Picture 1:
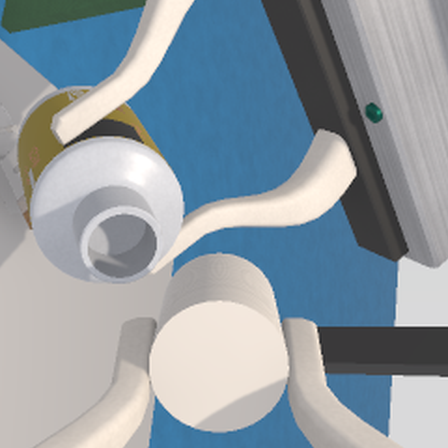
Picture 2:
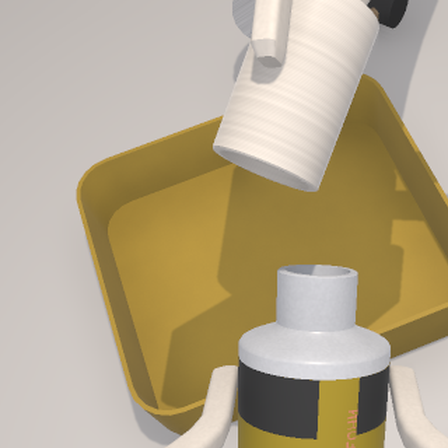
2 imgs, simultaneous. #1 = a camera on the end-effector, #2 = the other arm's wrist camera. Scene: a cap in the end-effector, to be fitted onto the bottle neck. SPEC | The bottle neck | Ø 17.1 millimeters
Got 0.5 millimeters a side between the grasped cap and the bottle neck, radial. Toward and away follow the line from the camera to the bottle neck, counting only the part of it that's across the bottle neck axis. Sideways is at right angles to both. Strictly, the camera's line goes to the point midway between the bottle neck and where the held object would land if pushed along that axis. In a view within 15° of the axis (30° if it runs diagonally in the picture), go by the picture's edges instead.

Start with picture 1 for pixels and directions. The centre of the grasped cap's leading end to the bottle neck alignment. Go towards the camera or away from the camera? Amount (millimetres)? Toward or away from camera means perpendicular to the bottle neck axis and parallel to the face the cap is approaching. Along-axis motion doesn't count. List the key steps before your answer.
Picture 1: leading end at x=219, y=307, bottle neck at x=122, y=246
Picture 2: leading end at x=265, y=170, bottle neck at x=317, y=270
Let g be the gap along the axis, d the offset away from picture 1's camera, and s the offset to the right in picture 1
s ≈ 11.4 mm
In picture 1 it looks 17.3 mm out along the axis: 0.46 g + 0.89 d - 0.07 s = 17.3
In picture 2 it looks 18.1 mm out along the axis: 0.99 g + 0.01 d - 0.15 s = 18.1
Solving: g = 19.9 mm, d = 10.0 mm
So: 10.0 mm towards

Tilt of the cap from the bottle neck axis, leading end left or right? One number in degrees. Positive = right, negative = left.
+9

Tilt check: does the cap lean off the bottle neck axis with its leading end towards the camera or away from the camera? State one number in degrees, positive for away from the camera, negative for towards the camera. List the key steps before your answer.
Leading end at x=219, y=307
30 mm back along its center line: x=218, y=364
If it were straight, that would be at x=272, y=401
The difference has a component of 48.1 px towards the camera
At about 5.05 px/mm, that's 48.1 / 5.05 = 9.5 mm
Its rear end leans asin(9.5 / 30) = 18° that way, so its leading end points away from the camera
So: +18
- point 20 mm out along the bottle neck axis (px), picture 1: x=142, y=293
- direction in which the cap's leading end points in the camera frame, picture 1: [0.01, -0.28, 0.96]
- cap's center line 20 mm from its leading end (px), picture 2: x=303, y=67
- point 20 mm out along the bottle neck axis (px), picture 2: x=321, y=173
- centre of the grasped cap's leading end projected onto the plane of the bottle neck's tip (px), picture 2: x=263, y=276
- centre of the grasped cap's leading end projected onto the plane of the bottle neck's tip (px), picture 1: x=192, y=260

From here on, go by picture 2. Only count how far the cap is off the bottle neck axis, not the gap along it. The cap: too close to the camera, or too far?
Too close
